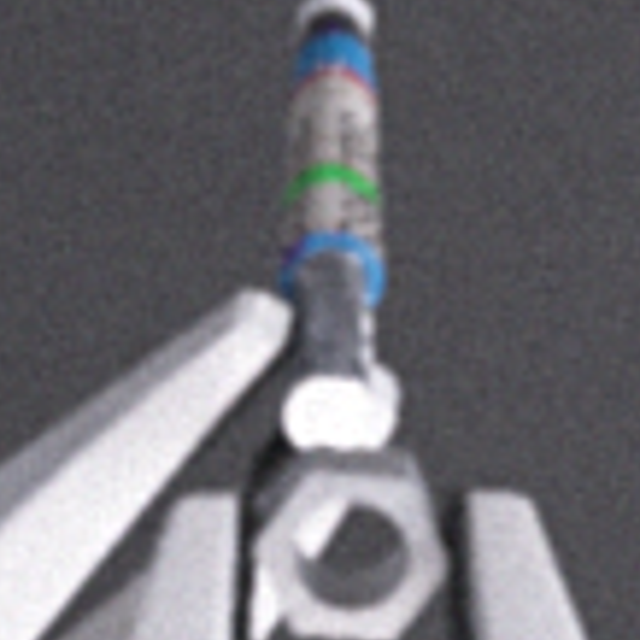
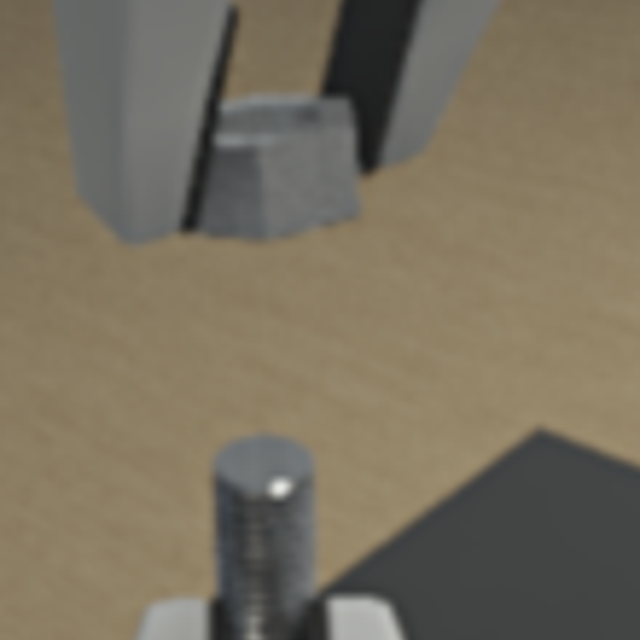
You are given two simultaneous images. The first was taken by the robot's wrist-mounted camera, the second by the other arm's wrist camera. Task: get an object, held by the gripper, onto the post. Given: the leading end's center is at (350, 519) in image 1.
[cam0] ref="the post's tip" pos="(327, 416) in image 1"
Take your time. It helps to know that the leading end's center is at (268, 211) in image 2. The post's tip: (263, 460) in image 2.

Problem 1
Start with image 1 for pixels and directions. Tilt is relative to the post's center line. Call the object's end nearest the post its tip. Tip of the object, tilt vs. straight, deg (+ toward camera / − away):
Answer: -9°

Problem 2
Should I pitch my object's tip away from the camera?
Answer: No.

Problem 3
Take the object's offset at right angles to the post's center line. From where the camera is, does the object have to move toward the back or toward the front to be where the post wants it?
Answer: back

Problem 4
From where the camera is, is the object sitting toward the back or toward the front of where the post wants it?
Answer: front
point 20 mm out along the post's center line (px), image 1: (325, 544)
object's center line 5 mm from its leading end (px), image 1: (351, 547)
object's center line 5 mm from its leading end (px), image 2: (261, 144)
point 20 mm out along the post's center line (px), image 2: (260, 217)
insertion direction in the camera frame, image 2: [0.01, 0.91, 0.42]
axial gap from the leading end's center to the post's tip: 19.2 mm
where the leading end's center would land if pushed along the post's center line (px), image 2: (270, 441)
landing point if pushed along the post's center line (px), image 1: (349, 399)

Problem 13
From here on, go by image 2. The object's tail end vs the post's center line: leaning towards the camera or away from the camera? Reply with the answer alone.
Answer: away

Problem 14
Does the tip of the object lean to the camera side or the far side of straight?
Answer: It leans to the camera side, by 8°.
